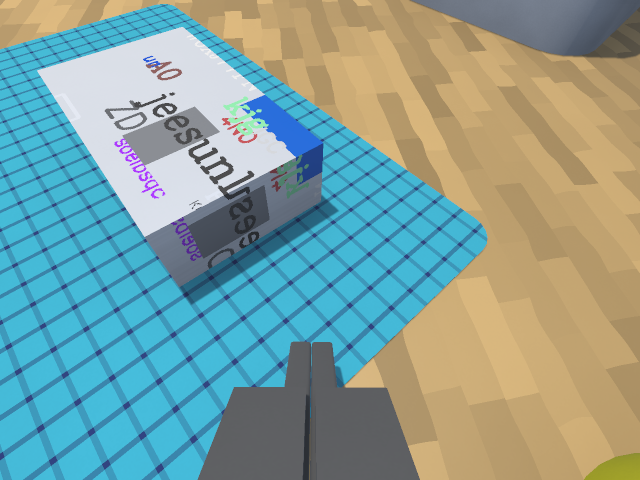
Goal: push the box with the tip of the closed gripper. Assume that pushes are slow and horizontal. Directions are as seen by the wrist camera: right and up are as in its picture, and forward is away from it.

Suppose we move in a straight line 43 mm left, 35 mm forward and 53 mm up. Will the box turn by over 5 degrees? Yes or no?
No

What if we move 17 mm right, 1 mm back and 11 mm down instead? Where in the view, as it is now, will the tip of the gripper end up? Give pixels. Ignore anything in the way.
(362, 388)

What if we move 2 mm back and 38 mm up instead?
(312, 239)

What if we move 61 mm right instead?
(500, 355)
